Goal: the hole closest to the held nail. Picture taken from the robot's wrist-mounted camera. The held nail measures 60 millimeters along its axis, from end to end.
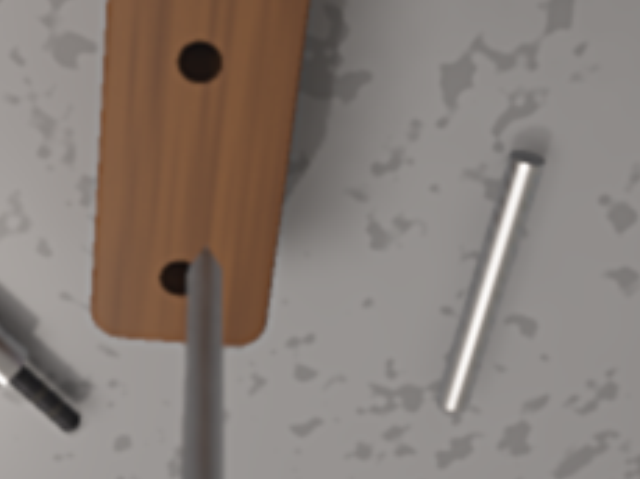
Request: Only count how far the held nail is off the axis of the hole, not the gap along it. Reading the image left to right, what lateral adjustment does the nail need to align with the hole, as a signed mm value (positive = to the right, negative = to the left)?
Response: -1.0 mm

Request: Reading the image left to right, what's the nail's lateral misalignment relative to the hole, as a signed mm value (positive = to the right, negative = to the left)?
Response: +1.0 mm
